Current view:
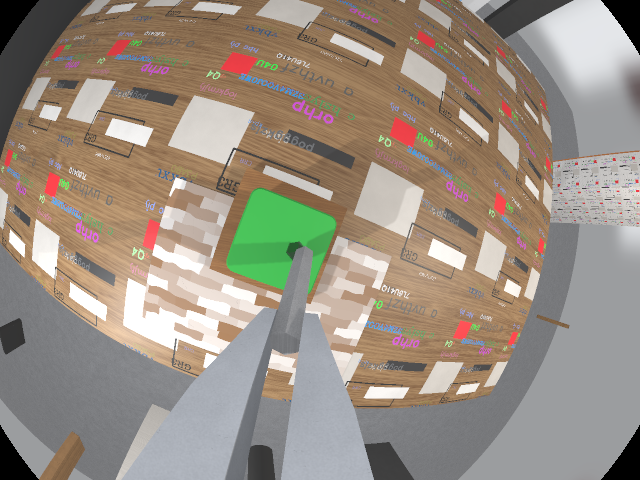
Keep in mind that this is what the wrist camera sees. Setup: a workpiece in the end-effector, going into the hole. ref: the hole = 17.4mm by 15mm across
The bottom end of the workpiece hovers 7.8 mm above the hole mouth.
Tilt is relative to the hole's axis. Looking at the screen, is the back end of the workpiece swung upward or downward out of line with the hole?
downward
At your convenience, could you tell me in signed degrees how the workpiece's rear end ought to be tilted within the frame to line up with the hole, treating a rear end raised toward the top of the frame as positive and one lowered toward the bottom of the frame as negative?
+17.2°
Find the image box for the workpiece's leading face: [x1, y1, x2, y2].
[295, 246, 313, 263]
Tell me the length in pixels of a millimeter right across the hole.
1.1
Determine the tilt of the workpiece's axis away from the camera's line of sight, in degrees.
25.8°
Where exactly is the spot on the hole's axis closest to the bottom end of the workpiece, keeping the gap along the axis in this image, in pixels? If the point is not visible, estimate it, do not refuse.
[297, 251]
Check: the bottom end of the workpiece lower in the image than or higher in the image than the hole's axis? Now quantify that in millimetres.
Lower, 3 mm
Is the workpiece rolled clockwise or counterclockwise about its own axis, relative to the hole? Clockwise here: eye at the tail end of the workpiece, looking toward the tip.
Counterclockwise
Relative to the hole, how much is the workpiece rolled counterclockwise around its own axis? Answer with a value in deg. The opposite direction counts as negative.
17.3
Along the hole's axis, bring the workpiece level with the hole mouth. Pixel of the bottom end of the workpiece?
[303, 253]
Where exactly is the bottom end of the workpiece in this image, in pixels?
[304, 254]
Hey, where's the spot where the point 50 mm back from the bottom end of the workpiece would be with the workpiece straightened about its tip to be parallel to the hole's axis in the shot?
[315, 265]
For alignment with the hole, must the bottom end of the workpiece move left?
Yes
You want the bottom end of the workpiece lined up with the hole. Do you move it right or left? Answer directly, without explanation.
Left
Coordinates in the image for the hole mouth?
[296, 250]
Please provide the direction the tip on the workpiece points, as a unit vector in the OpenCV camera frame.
[0.03, -0.36, 0.93]
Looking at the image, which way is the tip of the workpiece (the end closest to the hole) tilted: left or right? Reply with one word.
right
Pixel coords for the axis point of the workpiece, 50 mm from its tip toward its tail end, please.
[297, 286]
